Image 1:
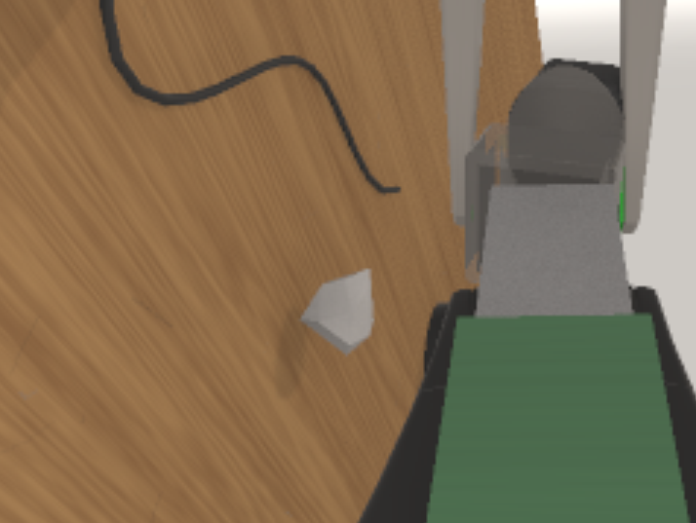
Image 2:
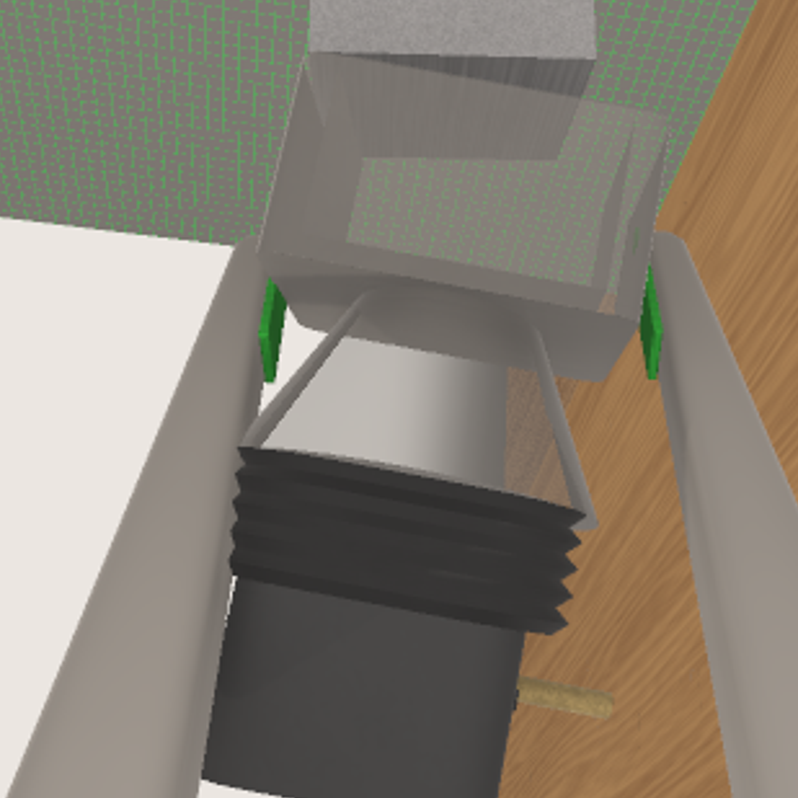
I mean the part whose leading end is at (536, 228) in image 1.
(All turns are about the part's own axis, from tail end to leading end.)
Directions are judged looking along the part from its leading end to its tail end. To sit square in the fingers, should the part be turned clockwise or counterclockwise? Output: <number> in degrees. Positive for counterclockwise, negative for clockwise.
0
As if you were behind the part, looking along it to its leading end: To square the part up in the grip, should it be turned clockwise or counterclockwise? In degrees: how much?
0 deg
